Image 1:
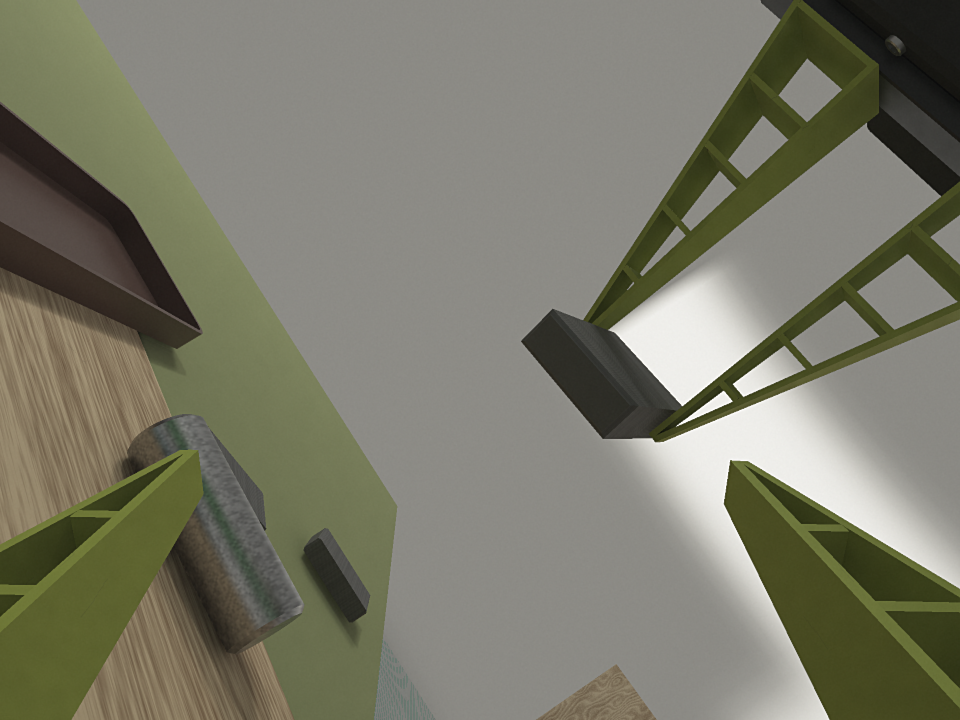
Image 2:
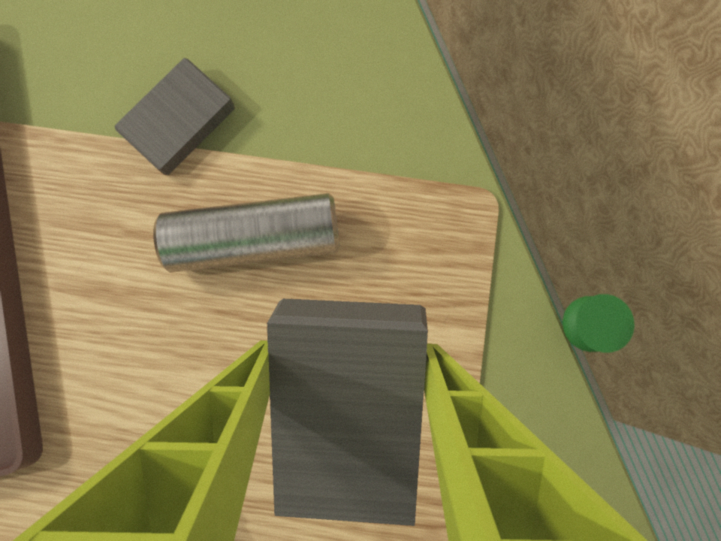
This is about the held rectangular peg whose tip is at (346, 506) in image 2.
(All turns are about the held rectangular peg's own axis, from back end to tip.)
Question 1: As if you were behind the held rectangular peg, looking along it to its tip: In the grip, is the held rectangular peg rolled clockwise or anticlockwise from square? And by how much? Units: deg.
4 deg clockwise

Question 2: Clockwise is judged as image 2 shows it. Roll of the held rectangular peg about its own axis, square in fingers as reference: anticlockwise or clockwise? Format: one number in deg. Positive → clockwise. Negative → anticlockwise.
4

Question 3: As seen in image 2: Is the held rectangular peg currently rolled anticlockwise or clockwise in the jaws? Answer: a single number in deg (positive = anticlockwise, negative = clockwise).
-4

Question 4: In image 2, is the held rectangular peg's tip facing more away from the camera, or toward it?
Away

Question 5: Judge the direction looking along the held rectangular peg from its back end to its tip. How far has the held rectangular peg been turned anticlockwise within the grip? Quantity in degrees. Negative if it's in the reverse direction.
-4
